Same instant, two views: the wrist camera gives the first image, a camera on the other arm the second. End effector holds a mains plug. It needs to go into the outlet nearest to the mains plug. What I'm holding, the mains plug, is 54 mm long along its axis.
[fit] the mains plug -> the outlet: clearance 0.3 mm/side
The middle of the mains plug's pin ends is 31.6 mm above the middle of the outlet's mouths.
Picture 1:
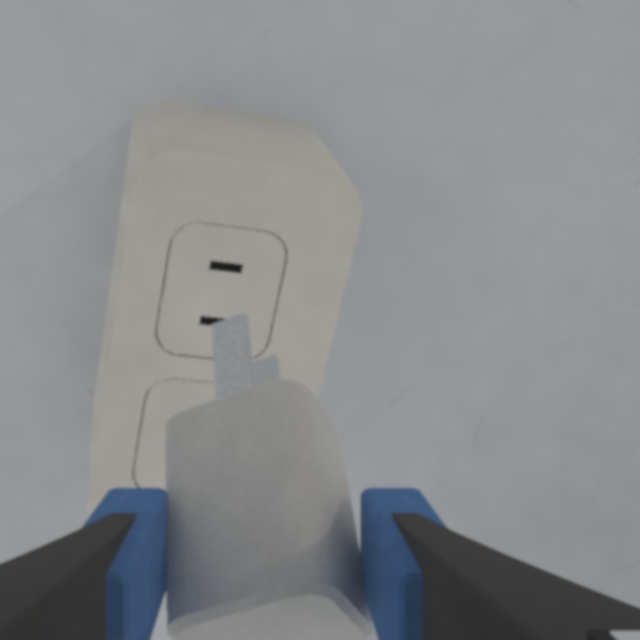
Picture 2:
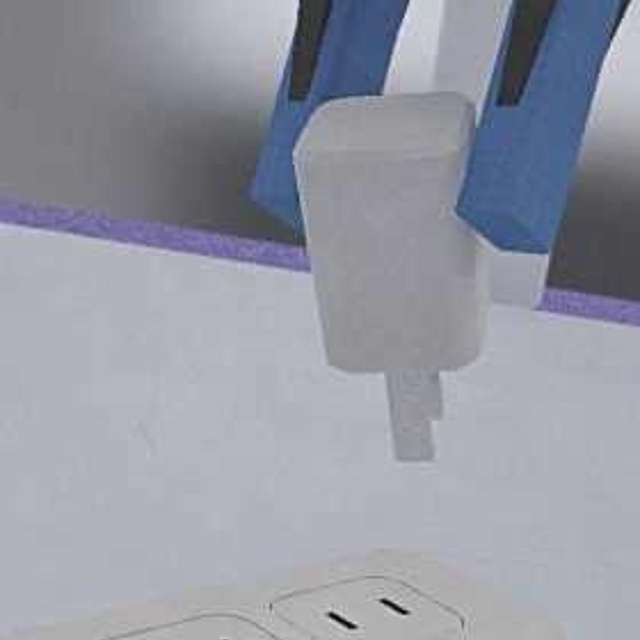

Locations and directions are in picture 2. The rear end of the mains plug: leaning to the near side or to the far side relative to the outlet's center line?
Near side
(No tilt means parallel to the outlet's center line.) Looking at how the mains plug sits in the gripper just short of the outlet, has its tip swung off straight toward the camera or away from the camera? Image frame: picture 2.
Its tip has swung 17° away from the camera.
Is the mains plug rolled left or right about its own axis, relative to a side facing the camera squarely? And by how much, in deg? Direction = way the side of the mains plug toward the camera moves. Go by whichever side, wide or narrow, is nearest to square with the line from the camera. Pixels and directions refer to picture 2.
Left, 12°
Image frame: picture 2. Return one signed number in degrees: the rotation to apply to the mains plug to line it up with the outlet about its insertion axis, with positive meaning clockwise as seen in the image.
38
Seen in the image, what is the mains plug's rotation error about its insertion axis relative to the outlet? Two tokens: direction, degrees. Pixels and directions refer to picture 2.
anticlockwise 38
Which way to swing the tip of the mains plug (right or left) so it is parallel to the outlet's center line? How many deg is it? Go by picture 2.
Left, 14°
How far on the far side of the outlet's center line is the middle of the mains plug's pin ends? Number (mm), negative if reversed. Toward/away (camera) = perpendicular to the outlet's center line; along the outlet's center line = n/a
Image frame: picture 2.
4.2
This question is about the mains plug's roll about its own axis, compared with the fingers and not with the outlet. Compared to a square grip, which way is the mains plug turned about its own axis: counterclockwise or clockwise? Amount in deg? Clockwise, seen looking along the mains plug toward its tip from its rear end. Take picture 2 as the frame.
Counterclockwise, 25°
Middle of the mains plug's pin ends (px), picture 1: (245, 340)
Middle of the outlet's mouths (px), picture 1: (220, 294)
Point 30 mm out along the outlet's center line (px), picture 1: (237, 365)
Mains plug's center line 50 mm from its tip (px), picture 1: (270, 613)
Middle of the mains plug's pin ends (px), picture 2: (420, 439)
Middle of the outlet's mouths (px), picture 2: (368, 613)
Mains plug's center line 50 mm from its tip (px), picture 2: (387, 146)
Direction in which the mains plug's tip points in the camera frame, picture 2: [0.12, 0.74, 0.66]
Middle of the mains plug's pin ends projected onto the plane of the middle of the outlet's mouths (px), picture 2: (393, 607)
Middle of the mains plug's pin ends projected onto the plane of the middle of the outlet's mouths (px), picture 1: (226, 269)
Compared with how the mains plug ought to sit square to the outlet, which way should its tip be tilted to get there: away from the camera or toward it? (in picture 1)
Away from the camera
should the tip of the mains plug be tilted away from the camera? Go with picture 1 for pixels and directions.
yes
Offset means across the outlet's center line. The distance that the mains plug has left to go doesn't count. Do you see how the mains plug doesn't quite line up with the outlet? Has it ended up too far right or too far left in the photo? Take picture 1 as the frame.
It's ended up too far right.
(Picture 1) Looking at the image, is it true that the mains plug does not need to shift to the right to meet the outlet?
Yes
